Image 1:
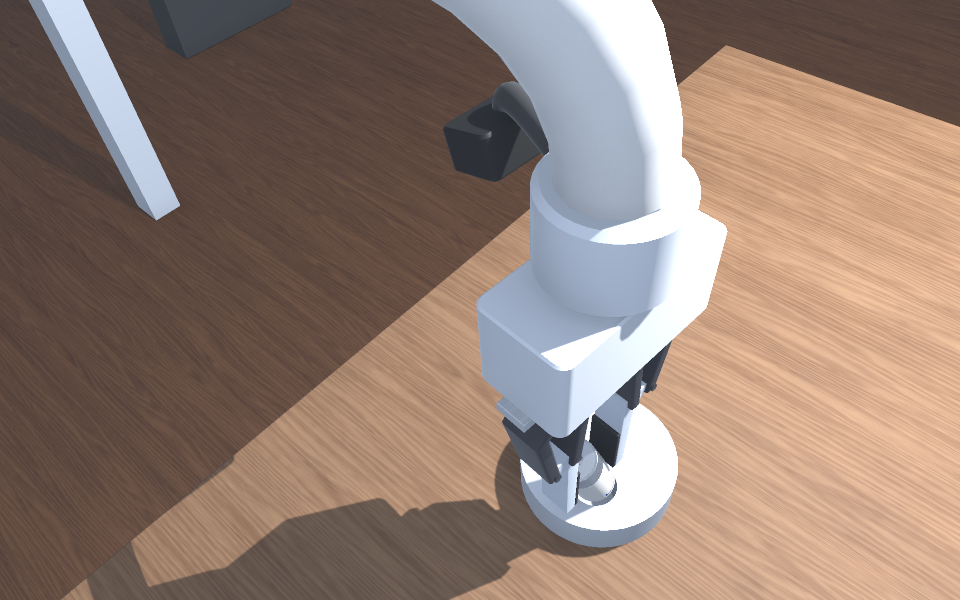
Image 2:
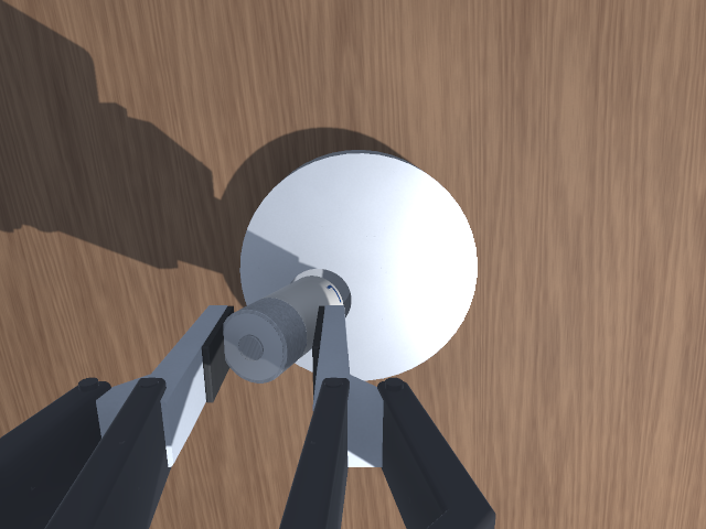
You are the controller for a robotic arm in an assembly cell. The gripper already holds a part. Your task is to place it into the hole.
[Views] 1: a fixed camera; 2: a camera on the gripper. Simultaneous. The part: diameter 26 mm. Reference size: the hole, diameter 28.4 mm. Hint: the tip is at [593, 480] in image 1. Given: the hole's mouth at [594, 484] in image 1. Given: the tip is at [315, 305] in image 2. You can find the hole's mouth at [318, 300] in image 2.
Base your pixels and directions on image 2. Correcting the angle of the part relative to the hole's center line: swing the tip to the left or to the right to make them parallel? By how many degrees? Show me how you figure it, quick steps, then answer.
Tip at [315, 305]
50 mm back along its center line: [251, 347]
If it were straight, that would be at [305, 358]
The difference has a component of 55.6 px to the left
At about 3.05 px/mm, that's 55.6 / 3.05 = 18.2 mm
Its rear end leans asin(18.2 / 50) = 21° that way, so its tip points to the right
Final answer: 21° left

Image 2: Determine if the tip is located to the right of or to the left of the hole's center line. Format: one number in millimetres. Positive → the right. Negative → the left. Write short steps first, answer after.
Tip at [315, 305], hole at [318, 300]
Gap along the axis ≈ 6.9 mm
Pushed straight in, it lands at [316, 300]
Its miss has a component of 2.3 px to the left
Scale that way ≈ 2.32 px/mm
Offset = 2.3 / 2.32 = 1.0 mm
Final answer: -1.0
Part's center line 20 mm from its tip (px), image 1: [586, 472]
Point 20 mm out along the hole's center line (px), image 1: [596, 469]
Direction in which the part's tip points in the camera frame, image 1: [0.34, 0.44, 0.83]
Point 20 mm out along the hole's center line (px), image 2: [315, 317]
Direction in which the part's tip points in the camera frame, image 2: [0.36, -0.22, 0.91]
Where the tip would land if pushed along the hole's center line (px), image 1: [593, 485]

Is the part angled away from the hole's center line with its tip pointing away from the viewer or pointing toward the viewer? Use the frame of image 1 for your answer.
Away

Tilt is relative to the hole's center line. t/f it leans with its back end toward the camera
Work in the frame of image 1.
true
